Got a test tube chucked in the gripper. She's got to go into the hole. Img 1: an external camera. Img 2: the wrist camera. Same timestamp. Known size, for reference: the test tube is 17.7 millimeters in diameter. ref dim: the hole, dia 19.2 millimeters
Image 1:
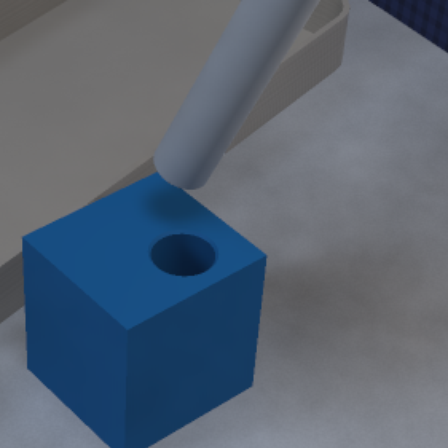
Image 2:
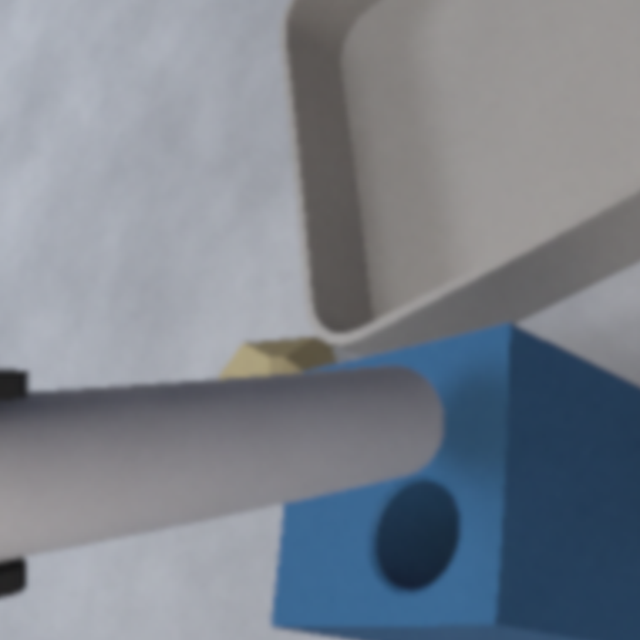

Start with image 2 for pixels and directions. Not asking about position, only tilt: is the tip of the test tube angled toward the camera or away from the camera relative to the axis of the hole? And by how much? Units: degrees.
away, 17°
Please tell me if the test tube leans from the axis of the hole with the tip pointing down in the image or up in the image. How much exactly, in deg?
up, 15°
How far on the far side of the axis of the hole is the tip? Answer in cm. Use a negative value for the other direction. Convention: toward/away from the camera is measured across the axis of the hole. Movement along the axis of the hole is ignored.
-0.49
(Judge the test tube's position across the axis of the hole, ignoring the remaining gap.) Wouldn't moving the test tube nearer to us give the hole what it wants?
No
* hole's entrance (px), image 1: [183, 252]
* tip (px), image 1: [179, 168]
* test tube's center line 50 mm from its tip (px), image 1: [251, 48]
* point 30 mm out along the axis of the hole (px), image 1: [187, 171]
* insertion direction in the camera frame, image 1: [-0.03, 0.70, 0.72]
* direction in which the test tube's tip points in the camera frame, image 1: [-0.38, 0.54, 0.75]
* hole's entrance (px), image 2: [413, 534]
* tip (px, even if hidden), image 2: [397, 420]
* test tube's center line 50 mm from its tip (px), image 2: [203, 449]
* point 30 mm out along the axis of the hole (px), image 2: [289, 501]
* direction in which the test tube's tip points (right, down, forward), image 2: [0.73, 0.02, 0.69]
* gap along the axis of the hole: 1.73 cm
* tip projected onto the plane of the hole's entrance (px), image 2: [464, 443]
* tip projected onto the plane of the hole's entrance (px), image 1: [177, 214]
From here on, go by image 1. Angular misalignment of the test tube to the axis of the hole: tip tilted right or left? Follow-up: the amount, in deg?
left, 21°
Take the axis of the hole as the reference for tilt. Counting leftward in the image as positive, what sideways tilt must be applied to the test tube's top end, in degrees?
21°
